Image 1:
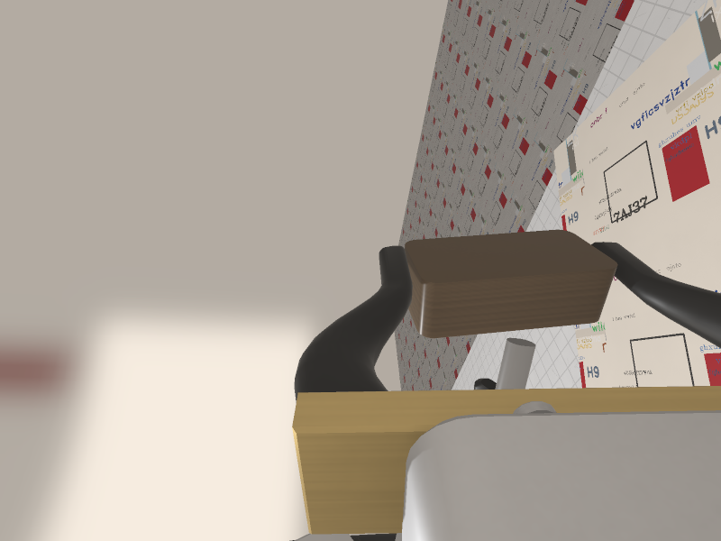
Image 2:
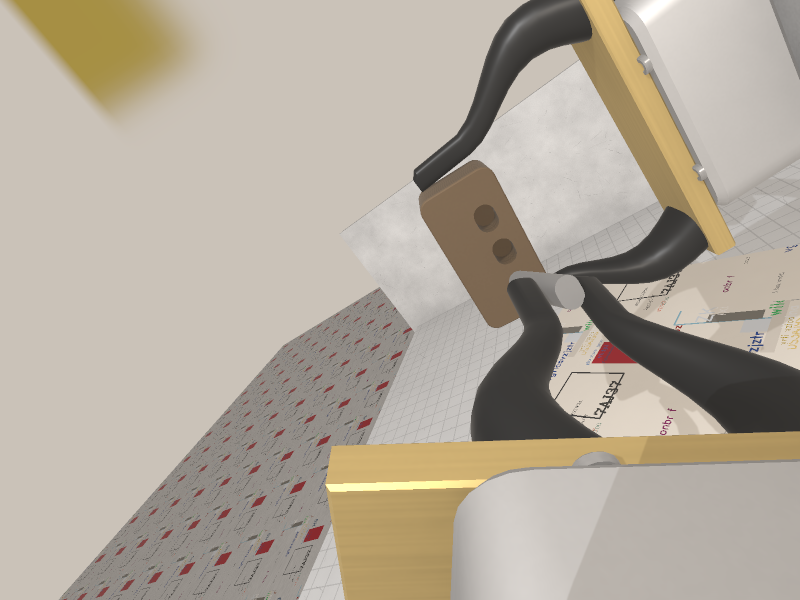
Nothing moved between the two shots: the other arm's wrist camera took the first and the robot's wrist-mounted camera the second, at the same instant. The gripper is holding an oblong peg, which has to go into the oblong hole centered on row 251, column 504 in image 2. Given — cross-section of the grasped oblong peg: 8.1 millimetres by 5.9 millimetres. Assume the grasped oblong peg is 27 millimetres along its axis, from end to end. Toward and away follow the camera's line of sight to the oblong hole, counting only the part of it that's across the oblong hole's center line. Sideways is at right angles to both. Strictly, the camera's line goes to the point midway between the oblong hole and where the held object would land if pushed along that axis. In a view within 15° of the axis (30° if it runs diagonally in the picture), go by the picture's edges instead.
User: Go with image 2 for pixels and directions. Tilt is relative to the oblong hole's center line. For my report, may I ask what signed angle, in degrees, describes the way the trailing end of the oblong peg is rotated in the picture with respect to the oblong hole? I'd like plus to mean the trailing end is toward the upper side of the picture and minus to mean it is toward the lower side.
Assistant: +19°
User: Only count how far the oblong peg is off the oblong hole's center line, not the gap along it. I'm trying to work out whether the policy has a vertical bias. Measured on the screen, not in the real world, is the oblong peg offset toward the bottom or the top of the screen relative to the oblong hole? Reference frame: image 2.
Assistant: Bottom
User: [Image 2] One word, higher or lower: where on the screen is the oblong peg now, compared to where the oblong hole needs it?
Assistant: lower
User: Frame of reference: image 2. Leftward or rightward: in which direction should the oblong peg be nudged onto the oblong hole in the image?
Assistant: Leftward
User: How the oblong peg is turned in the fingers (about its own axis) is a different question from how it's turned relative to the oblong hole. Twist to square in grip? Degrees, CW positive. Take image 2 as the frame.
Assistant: +31°
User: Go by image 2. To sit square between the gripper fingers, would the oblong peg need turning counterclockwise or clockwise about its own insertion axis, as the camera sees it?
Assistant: Clockwise
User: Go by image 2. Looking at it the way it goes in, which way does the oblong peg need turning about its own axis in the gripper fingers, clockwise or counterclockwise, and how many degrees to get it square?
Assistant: 31° clockwise
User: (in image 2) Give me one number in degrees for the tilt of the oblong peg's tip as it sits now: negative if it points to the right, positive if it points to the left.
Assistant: +8°
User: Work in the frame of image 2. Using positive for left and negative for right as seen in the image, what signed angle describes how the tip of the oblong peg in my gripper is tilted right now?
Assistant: 8°
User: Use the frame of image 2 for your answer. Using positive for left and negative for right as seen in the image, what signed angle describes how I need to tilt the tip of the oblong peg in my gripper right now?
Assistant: -8°
